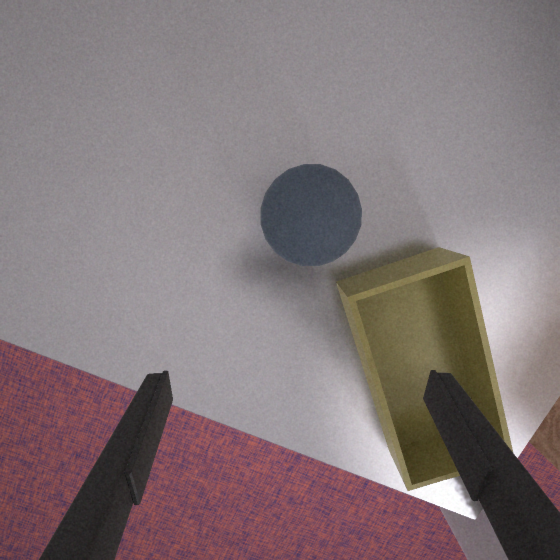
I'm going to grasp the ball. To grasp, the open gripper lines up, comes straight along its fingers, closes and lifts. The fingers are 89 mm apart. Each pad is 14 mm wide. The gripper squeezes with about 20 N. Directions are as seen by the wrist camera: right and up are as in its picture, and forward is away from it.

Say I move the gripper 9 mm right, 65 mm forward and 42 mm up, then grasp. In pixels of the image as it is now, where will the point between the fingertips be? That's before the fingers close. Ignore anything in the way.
(309, 270)

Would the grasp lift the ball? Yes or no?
No

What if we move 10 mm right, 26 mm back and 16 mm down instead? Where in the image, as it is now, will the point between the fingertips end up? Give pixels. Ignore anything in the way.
(341, 470)

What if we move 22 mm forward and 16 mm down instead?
(296, 409)
